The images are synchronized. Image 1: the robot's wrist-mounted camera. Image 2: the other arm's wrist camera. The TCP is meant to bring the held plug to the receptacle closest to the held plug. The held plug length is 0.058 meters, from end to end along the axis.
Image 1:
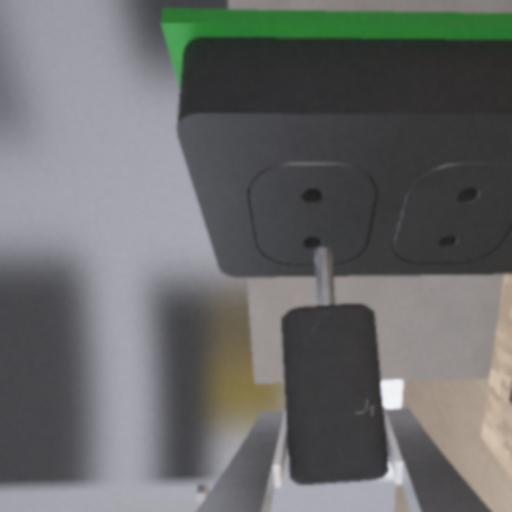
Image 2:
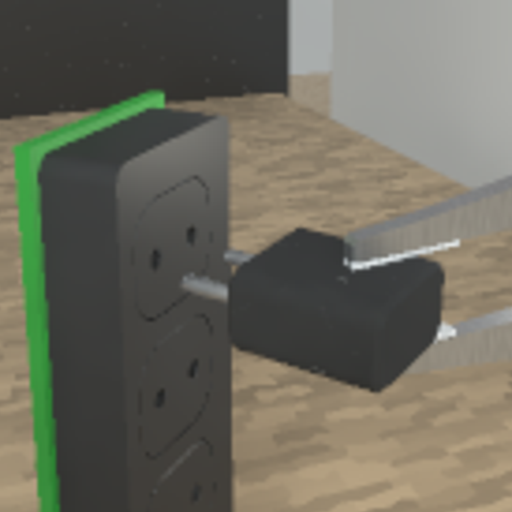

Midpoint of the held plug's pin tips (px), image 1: (323, 267)
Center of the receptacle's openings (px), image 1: (312, 221)
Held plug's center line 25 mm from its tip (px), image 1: (329, 354)
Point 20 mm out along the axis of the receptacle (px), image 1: (314, 285)
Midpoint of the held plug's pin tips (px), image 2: (206, 268)
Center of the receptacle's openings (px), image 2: (174, 247)
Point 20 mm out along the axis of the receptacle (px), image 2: (242, 258)
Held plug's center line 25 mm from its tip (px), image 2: (290, 292)
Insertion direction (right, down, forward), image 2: [-0.92, -0.13, 0.38]
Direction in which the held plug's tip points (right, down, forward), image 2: [-0.86, -0.20, 0.48]
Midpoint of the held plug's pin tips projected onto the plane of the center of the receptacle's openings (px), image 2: (166, 261)
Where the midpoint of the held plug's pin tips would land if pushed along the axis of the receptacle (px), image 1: (321, 231)
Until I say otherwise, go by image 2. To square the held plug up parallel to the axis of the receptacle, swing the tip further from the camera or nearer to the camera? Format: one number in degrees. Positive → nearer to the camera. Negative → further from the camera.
6
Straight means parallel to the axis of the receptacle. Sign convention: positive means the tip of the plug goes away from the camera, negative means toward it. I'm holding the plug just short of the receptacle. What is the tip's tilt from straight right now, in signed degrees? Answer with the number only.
6
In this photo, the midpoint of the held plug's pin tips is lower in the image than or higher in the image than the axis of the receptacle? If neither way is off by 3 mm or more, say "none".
Lower
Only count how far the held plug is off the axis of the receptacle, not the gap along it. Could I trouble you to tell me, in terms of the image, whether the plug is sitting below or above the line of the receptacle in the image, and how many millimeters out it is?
Below, 4.1 mm
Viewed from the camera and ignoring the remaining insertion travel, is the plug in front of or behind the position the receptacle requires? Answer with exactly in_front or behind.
in_front
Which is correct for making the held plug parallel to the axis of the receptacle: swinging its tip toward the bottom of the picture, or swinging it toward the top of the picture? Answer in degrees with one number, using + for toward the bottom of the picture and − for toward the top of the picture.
5
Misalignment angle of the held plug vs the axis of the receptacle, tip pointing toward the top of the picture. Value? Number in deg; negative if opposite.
5
